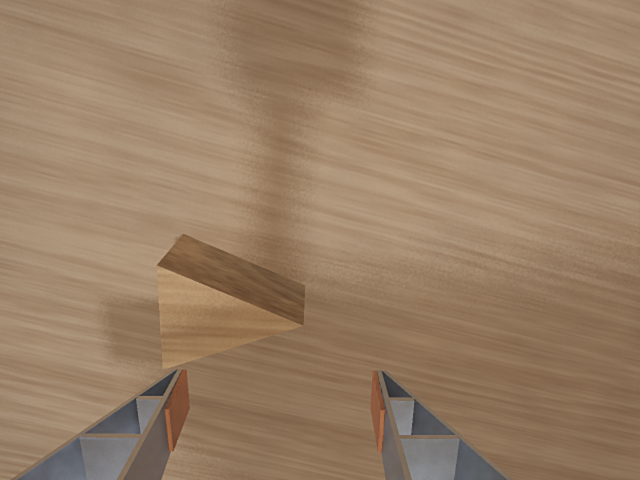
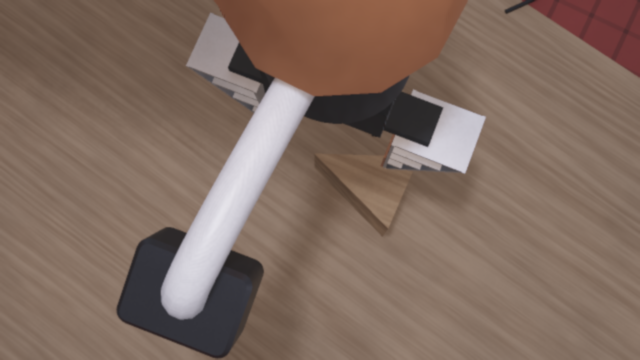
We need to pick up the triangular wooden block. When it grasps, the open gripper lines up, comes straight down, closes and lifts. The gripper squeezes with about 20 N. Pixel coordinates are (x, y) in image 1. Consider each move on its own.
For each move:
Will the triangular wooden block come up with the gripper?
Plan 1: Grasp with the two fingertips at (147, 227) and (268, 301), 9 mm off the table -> No.
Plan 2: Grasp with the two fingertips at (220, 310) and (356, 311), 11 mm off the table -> No.
